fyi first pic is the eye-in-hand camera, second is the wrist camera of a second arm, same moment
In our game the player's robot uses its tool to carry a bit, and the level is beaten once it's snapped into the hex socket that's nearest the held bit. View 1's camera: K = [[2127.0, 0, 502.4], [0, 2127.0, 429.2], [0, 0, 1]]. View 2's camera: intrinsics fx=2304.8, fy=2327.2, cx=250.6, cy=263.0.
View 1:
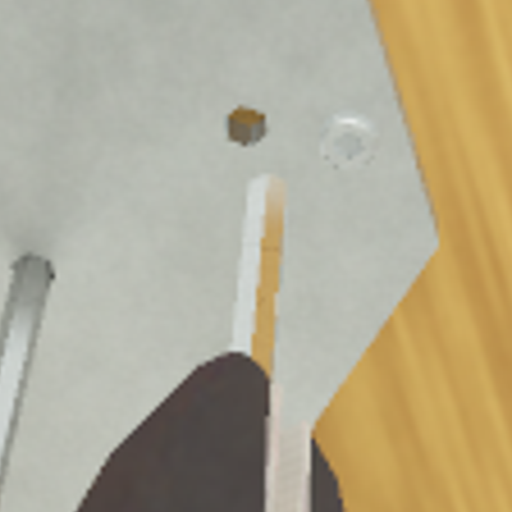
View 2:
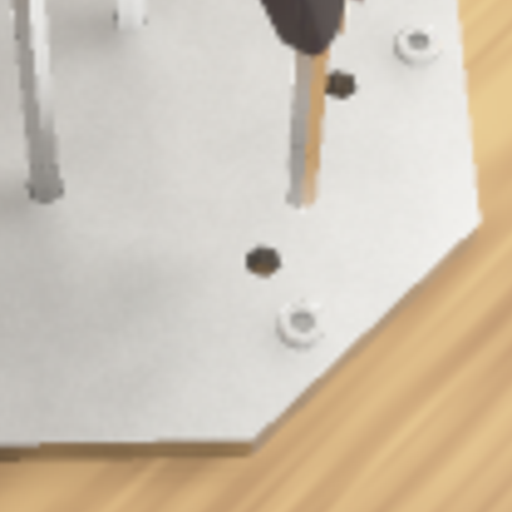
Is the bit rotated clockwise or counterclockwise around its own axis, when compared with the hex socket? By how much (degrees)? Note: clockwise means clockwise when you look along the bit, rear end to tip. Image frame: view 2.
Hard to tell from this view: somewhere between 21 degrees clockwise and 9 degrees counterclockwise. I'd look again from closer, or from another side.

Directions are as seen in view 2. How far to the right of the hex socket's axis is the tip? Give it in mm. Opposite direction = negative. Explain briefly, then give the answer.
Tip at (300, 196), hex socket at (263, 261)
Gap along the axis ≈ 13.0 mm
Pushed straight in, it lands at (294, 271)
Its miss has a component of 32.1 px right
Scale that way ≈ 10.32 px/mm
Offset = 32.1 / 10.32 = 3.1 mm
Answer: +3.1

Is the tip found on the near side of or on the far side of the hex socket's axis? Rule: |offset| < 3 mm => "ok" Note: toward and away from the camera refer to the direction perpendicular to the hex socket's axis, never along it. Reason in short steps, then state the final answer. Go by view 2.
View 2: tip at (300, 196), hex socket at (263, 261)
View 1: tip at (268, 189), hex socket at (245, 126)
Let g be the gap along the axis, d the offset away from view 2's camera, and s the offset to the right in view 2
s ≈ 3.1 mm
In view 2 it looks 6.1 mm out along the axis: 0.52 g + 0.85 d - 0.01 s = 6.1
In view 1 it looks 4.4 mm out along the axis: 0.49 g - 0.4 d - 0.77 s = 4.4
Solving: g = 13.2 mm, d = -0.8 mm
Answer: ok
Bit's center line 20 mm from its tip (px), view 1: (253, 343)
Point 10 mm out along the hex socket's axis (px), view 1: (238, 191)
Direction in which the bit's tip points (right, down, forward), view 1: [-0.04, -0.61, 0.79]
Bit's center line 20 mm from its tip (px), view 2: (310, 66)
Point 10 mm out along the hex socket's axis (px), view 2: (266, 204)
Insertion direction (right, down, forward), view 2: [-0.02, 0.52, 0.85]
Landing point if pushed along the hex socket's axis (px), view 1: (276, 104)
